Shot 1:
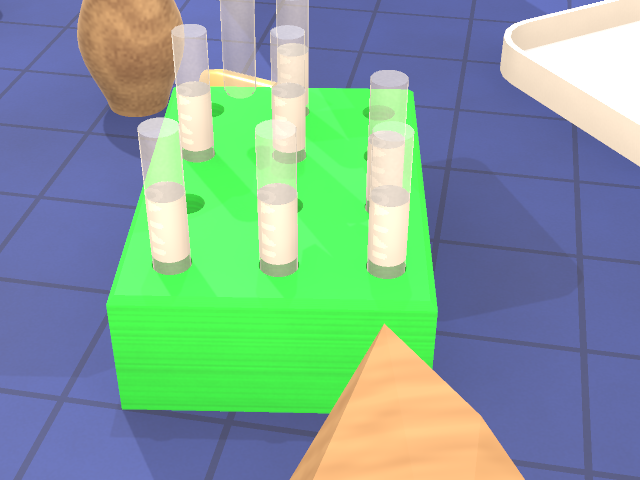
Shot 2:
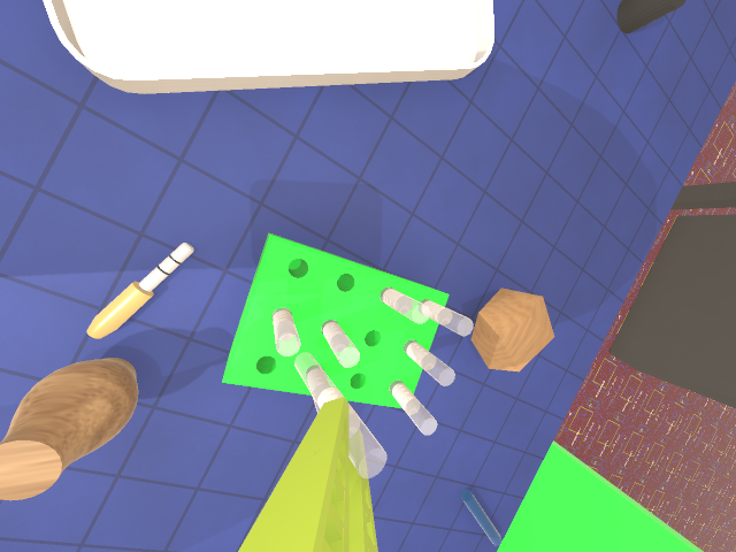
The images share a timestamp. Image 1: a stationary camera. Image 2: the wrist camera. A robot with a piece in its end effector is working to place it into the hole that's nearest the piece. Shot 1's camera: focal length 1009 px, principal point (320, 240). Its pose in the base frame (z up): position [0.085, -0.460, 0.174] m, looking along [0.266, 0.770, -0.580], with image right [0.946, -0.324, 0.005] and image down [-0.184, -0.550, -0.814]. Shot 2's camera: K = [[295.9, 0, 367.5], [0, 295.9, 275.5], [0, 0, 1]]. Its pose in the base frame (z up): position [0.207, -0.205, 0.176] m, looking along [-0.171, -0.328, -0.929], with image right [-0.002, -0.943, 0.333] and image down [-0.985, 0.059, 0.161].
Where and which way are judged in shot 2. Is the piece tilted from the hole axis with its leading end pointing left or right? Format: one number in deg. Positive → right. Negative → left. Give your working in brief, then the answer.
Leading end at (303, 360)
50 mm back along its center line: (350, 429)
If it were straight, that would be at (325, 432)
The difference has a component of 25.5 px right
At about 3.35 px/mm, that's 25.5 / 3.35 = 7.6 mm
Its tail end leans asin(7.6 / 50) = 9° that way, so its leading end points left
Answer: -9
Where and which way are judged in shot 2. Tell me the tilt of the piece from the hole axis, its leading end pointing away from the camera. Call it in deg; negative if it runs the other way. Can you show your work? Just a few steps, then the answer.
Leading end at (303, 360)
50 mm back along its center line: (350, 429)
If it were straight, that would be at (325, 432)
The difference has a component of 6.6 px away from the camera
At about 2.88 px/mm, that's 6.6 / 2.88 = 2.3 mm
Its tail end leans asin(2.3 / 50) = 3° that way, so its leading end points towards the camera
Answer: -3
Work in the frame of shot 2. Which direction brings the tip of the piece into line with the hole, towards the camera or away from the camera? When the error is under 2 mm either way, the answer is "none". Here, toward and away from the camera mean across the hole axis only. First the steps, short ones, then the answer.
Shot 2: leading end at (303, 360), hole at (266, 365)
Shot 1: leading end at (240, 89), hole at (208, 110)
Let g be the gap along the axis, d the offset away from shot 2's camera, and s the offset to the right in shot 2
s ≈ 16.6 mm
In shot 2 it looks 0.1 mm out along the axis: 0.43 g + 0.9 d - 0.11 s = 0.1
In shot 1 it looks 5.0 mm out along the axis: 0.88 g - 0.14 d - 0.45 s = 5.0
Solving: g = 13.5 mm, d = -4.3 mm
Answer: Away
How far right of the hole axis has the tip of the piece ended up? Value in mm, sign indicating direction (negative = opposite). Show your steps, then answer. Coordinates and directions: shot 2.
Leading end at (303, 360), hole at (266, 365)
Gap along the axis ≈ 13.5 mm
Pushed straight in, it lands at (299, 349)
Its miss has a component of 35.7 px right
Scale that way ≈ 2.15 px/mm
Offset = 35.7 / 2.15 = 16.6 mm
Answer: +16.6
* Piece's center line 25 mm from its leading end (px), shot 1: (237, 9)
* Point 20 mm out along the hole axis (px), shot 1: (204, 46)
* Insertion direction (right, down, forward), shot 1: [0.00, 0.81, 0.58]
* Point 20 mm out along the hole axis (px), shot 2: (267, 386)
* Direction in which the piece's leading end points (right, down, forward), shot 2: [-0.48, -0.18, 0.86]
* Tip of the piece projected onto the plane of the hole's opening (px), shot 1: (242, 133)
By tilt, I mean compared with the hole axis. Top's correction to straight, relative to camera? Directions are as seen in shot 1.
9° away from the camera.
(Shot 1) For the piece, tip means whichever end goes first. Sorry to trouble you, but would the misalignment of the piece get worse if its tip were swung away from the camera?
Yes
